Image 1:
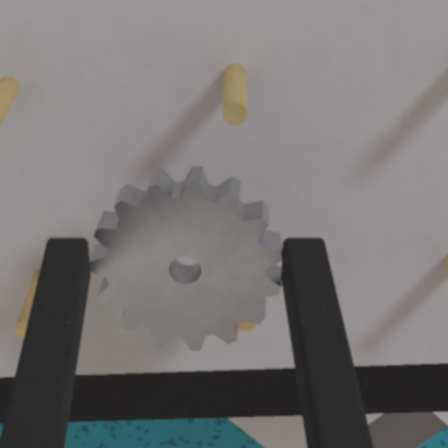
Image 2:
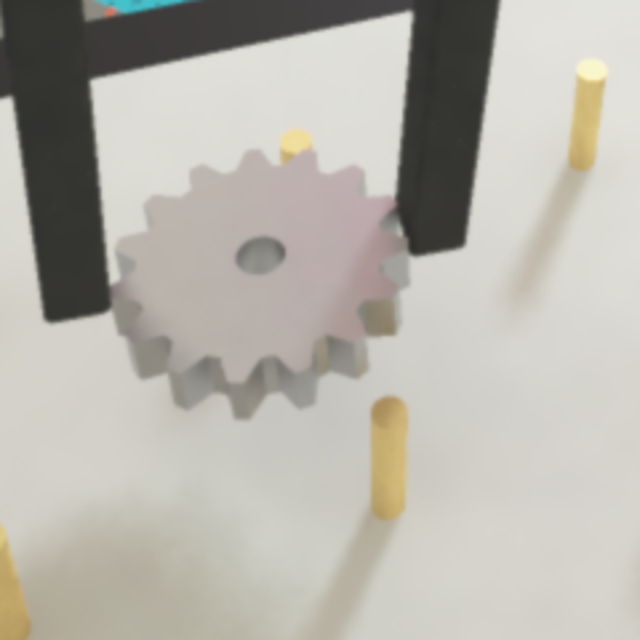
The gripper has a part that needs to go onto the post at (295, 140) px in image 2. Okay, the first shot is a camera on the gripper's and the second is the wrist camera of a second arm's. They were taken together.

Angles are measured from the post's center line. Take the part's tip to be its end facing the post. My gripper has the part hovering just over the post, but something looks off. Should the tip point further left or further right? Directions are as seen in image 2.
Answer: Further left.
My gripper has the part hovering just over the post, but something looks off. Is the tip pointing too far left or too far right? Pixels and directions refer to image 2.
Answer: Too far right.
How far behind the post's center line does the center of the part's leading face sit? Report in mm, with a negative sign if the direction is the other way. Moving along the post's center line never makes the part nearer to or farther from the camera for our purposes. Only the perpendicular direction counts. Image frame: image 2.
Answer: -35.2
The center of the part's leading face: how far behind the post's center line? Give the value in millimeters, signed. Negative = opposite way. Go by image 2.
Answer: -35.2
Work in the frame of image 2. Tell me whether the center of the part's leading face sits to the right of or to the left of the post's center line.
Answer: Left
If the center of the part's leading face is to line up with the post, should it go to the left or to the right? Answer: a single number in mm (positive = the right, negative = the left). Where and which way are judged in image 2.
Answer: 6.3
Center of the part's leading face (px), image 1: (188, 251)
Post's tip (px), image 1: (234, 114)
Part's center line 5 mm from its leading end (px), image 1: (186, 261)
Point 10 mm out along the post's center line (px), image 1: (235, 131)
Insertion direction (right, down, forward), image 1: [0.04, -0.49, 0.87]
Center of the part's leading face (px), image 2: (266, 292)
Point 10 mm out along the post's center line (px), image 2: (293, 101)
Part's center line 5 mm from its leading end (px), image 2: (263, 272)
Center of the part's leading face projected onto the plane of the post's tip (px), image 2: (267, 308)
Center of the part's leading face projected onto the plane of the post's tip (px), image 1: (189, 243)
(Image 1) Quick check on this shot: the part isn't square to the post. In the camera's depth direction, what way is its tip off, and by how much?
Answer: Away from the camera, 2°
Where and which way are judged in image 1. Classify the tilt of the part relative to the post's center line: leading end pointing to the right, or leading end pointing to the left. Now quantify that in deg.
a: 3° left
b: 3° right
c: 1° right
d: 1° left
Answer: b
